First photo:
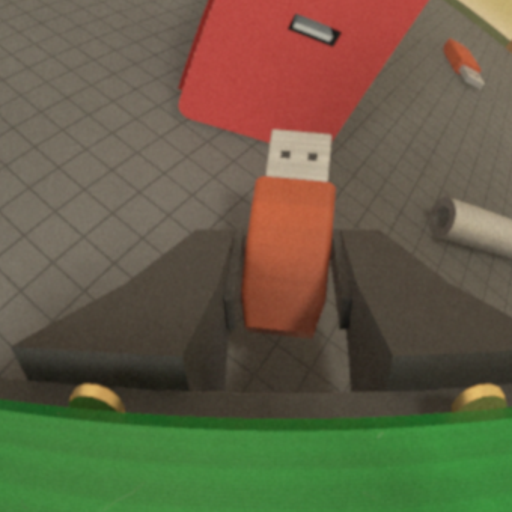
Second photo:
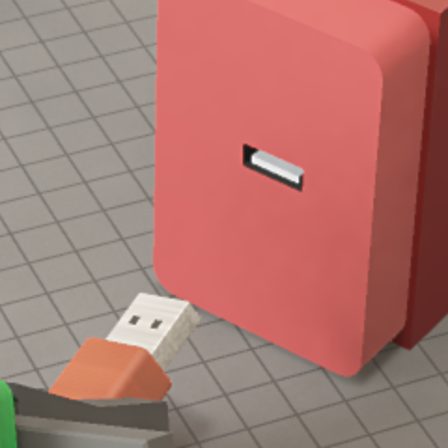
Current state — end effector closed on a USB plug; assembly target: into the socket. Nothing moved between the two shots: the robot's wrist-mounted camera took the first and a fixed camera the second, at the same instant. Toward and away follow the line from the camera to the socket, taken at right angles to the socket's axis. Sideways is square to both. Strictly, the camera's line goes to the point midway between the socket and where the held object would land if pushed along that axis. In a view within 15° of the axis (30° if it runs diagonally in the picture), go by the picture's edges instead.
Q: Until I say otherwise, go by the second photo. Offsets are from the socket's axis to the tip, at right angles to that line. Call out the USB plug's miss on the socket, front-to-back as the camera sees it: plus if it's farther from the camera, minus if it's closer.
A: +8.1 mm

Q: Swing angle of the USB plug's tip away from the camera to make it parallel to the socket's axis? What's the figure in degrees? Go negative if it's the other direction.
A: +15

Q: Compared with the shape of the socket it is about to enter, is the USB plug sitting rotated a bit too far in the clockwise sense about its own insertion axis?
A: No

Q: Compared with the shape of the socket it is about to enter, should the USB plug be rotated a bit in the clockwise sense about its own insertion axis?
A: Yes

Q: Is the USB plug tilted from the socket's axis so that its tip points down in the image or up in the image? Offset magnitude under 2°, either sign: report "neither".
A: Up

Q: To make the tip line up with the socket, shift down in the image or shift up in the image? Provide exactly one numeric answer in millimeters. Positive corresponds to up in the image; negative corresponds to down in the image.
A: +6.4

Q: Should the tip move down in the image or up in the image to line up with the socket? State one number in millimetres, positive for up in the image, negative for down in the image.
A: +6.4
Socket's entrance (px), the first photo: [314, 30]
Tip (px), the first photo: [301, 137]
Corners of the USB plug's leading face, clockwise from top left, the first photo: [272, 128], [331, 134], [330, 145], [273, 140]
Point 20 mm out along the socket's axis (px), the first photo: [319, 72]
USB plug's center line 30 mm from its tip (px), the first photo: [285, 278]
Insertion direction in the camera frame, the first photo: [0.00, -0.83, 0.56]
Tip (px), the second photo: [170, 305]
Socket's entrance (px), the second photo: [272, 167]
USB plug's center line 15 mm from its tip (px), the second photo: [120, 374]
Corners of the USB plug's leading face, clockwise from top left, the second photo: [139, 291], [189, 300], [202, 318], [152, 309]
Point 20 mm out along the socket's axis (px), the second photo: [203, 225]
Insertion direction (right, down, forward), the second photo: [0.59, -0.48, 0.65]
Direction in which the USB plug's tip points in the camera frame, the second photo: [0.54, -0.73, 0.42]
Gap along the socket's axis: 29.7 mm
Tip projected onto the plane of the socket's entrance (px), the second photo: [273, 216]
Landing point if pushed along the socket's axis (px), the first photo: [299, 63]
